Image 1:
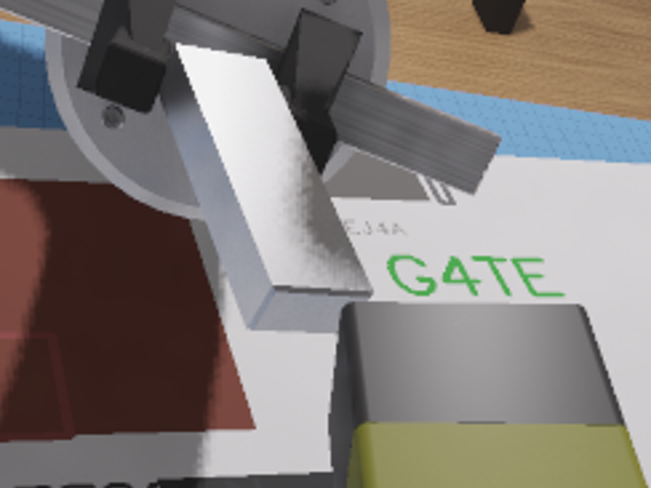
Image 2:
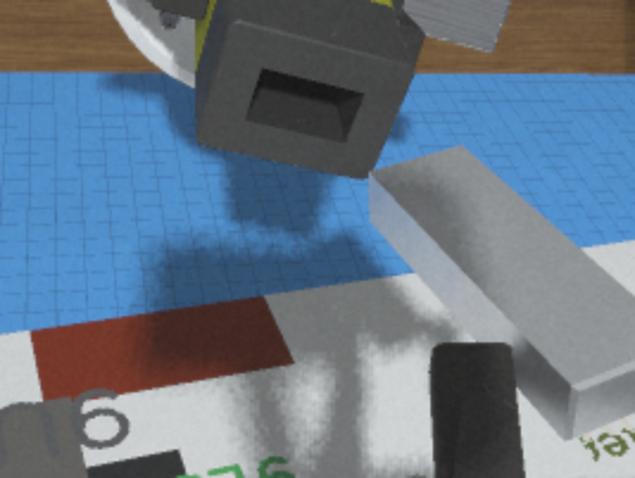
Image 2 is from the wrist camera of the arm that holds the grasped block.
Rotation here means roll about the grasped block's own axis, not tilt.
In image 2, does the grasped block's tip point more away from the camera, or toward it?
away
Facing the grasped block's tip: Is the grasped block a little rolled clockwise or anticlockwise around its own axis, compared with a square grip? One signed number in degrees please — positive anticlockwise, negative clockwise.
-2
